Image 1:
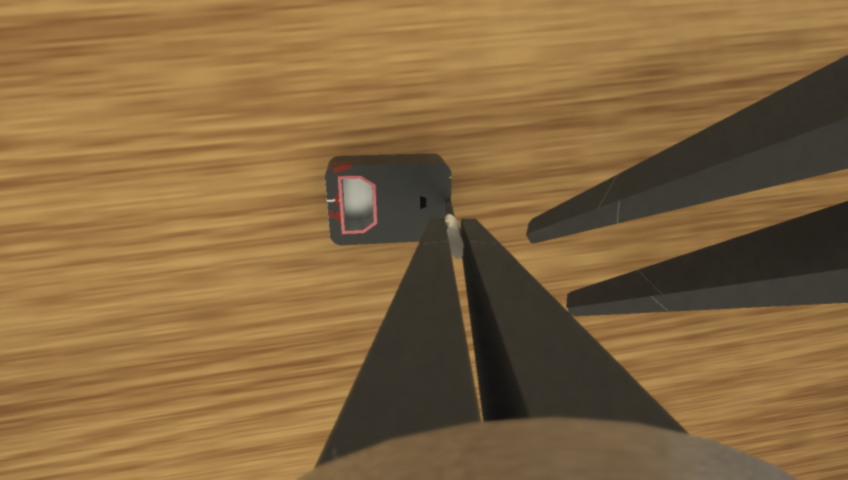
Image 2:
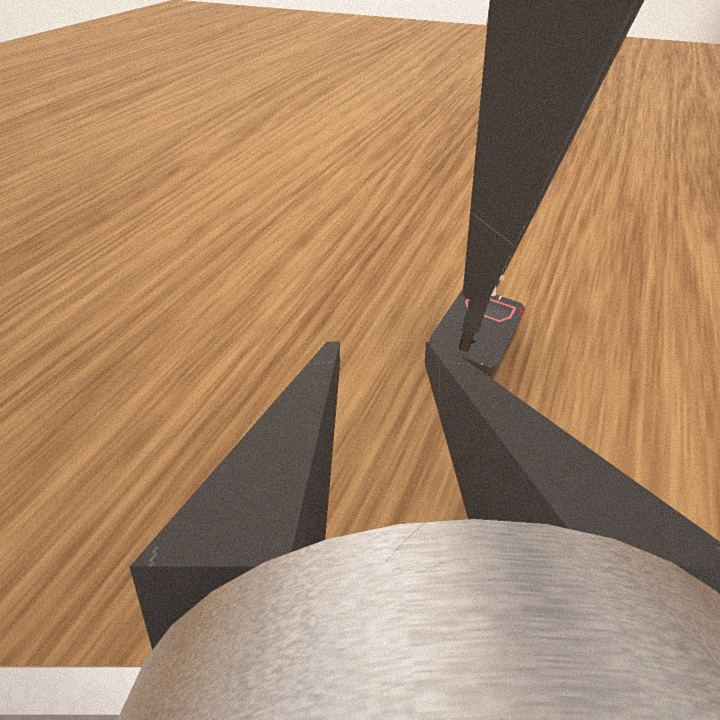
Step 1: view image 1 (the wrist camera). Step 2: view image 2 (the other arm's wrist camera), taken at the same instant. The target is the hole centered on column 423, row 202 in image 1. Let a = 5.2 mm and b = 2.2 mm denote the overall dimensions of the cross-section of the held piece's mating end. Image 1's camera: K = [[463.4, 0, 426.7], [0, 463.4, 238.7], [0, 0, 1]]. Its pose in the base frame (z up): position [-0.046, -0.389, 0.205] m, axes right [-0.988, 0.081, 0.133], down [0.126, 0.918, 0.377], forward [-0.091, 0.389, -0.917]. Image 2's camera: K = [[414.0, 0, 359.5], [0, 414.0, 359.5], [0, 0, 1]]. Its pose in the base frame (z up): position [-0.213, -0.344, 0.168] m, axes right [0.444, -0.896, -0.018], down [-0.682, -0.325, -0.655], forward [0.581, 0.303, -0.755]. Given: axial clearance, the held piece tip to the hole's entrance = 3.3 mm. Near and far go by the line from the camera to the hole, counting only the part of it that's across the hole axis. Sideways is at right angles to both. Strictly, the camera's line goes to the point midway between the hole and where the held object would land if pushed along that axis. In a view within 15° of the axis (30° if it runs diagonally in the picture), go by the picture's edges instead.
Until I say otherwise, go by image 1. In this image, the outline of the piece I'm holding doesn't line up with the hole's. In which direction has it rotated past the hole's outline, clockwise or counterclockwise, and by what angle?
Counterclockwise, 17°.
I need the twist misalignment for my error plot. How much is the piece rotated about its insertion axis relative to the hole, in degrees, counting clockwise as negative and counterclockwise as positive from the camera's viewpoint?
17°
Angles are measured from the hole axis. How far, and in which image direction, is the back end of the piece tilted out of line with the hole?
7° to the left
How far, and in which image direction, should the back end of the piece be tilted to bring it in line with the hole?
7° to the right
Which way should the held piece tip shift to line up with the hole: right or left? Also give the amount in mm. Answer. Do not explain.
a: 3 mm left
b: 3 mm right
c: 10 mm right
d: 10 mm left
d
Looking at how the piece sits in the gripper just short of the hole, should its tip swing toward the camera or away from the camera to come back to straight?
Its tip should swing 4° toward the camera.
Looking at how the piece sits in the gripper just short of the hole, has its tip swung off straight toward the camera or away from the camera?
Its tip has swung 4° away from the camera.
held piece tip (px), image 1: (448, 202)
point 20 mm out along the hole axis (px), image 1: (429, 218)
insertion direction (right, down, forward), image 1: [-0.13, -0.38, 0.92]
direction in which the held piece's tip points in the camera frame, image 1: [0.00, -0.37, 0.93]
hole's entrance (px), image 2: (469, 340)
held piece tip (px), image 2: (463, 349)
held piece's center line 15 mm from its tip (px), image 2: (471, 324)
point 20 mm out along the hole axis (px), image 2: (477, 310)
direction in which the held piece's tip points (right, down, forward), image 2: [-0.06, 0.73, 0.68]
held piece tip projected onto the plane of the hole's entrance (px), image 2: (462, 354)
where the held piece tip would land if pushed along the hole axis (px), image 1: (447, 200)
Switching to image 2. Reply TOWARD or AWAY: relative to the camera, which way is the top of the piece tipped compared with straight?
AWAY
